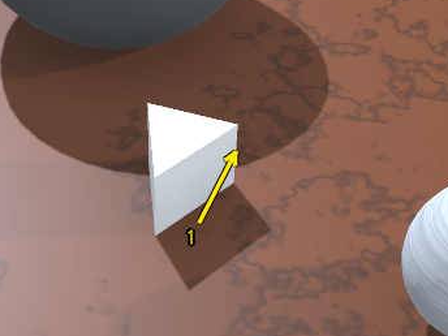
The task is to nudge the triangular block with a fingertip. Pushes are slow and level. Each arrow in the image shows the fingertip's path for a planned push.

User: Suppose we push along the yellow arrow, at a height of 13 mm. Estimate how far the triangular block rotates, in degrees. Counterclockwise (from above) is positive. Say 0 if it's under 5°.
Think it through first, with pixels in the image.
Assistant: The push goes from (199, 221) to (235, 152).
In the image, it goes mostly up.
The center of mass is at (179, 163). Projected to the push's height, it's at (179, 174).
The push's line passes right of the center of mass.
Pushing up, right of the center of mass, turns it counterclockwise.
Answer: 20
